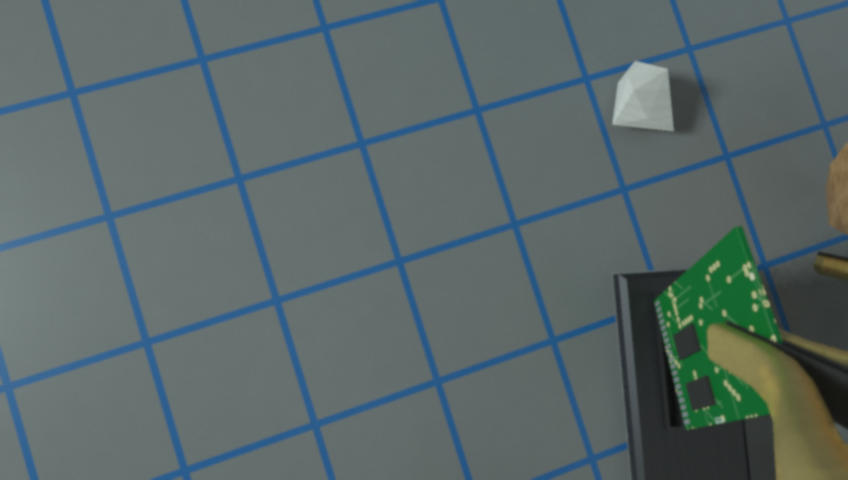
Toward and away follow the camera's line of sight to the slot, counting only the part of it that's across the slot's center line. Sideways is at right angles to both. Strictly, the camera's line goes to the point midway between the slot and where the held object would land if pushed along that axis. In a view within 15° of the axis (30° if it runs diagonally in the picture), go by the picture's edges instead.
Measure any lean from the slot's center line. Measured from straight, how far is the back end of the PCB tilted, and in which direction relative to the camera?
10.0°, toward the camera
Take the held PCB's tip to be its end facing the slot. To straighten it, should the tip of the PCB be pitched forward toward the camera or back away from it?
The tip should be pitched forward toward the camera.
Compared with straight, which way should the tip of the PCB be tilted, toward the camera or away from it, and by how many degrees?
Toward the camera, 10.0°
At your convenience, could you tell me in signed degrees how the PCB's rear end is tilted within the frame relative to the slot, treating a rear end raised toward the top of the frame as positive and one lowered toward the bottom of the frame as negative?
+19.4°
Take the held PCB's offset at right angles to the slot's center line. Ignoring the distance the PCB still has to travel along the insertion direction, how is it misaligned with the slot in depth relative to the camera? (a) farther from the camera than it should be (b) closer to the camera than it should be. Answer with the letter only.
b
